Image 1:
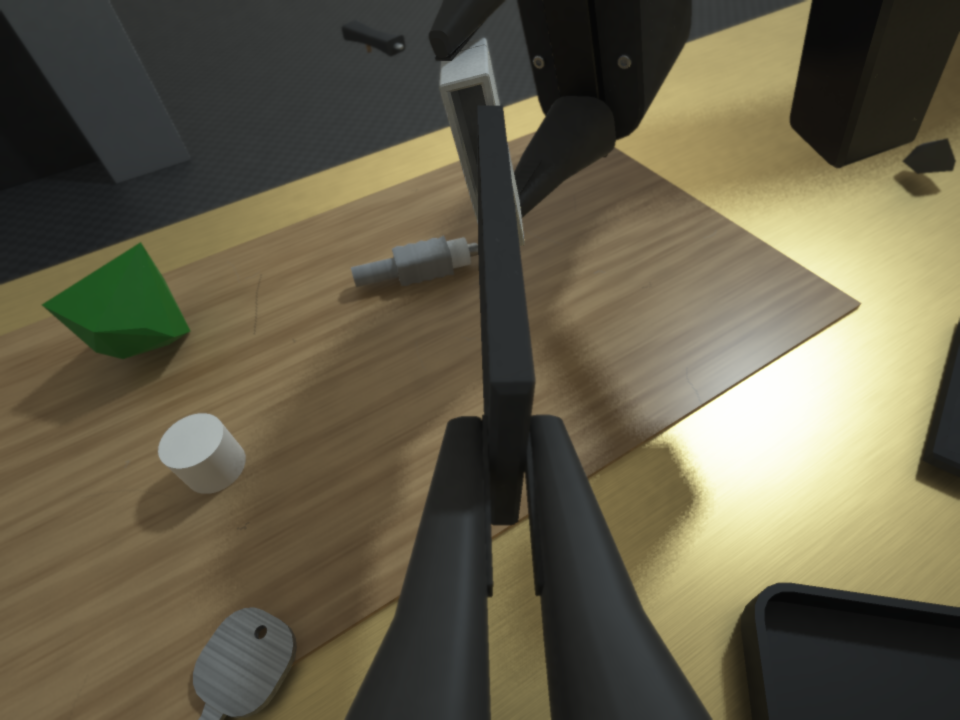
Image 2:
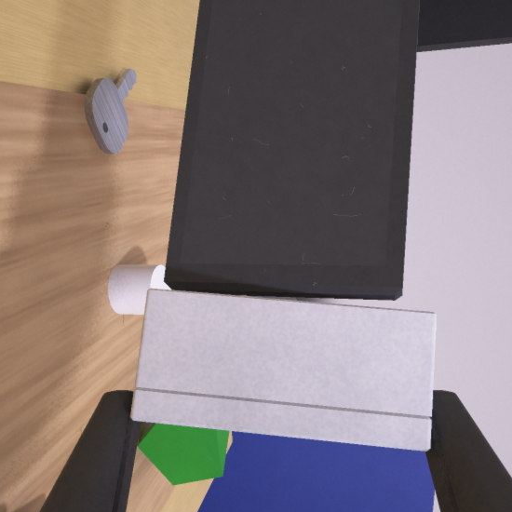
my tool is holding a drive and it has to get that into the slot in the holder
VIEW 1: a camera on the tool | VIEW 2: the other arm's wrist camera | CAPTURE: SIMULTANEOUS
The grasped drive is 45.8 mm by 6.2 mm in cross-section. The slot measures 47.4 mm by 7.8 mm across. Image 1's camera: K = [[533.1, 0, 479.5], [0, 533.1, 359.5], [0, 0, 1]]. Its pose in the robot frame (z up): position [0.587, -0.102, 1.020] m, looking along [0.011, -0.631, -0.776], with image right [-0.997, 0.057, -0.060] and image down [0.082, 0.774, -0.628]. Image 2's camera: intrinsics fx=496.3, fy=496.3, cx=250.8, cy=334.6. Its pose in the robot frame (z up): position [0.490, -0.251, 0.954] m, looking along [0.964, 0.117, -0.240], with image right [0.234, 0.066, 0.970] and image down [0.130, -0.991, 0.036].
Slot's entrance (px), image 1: (487, 176)
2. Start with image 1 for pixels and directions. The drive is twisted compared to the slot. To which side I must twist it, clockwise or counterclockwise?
Counterclockwise
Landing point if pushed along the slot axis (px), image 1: (488, 183)
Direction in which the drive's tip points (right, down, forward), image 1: [-0.02, -0.76, 0.65]
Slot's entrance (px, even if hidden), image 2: (288, 306)
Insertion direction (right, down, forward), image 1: [-0.02, -0.76, 0.65]
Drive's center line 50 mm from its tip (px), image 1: (497, 315)
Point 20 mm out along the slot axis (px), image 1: (489, 218)
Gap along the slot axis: 2.2 mm
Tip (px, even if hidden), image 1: (489, 187)
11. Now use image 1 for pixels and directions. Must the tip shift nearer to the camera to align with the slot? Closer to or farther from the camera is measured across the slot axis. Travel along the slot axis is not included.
Yes
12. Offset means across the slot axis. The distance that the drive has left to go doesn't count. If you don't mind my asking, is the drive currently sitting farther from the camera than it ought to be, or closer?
farther
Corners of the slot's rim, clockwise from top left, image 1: (450, 93), (481, 85), (516, 241), (491, 246)
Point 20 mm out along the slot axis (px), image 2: (297, 207)
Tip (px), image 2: (277, 294)
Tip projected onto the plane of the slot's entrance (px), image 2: (276, 305)
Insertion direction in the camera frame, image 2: [-0.10, 0.98, -0.14]
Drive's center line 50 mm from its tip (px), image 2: (299, 58)
